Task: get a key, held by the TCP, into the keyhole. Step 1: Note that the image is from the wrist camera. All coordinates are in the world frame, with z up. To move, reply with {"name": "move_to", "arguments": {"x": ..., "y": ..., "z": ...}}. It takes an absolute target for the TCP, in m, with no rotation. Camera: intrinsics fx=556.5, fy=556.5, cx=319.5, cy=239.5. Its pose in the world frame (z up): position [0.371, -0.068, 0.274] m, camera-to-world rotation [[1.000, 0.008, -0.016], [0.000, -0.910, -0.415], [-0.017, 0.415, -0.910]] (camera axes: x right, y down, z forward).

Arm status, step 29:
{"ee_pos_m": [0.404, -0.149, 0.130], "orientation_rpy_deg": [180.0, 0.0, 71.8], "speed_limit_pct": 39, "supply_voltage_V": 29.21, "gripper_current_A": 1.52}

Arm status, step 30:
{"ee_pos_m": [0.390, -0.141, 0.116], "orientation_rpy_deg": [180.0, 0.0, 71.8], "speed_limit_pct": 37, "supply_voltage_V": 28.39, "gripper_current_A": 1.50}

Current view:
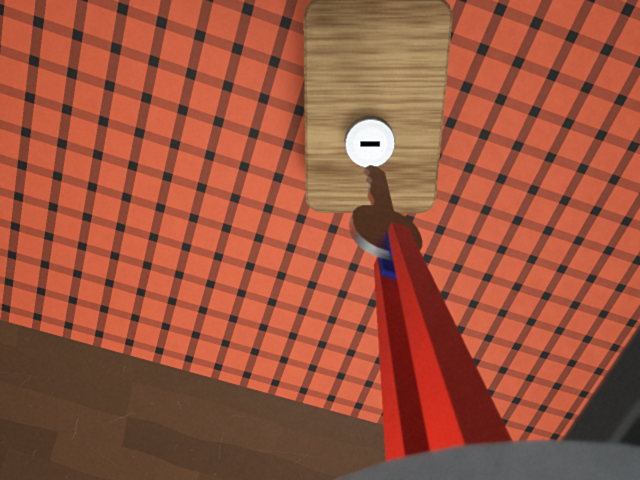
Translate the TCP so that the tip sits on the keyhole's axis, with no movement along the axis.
{"name": "move_to", "arguments": {"x": 0.391, "y": -0.141, "z": 0.116}}
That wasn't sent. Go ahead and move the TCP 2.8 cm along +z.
{"name": "move_to", "arguments": {"x": 0.390, "y": -0.141, "z": 0.144}}
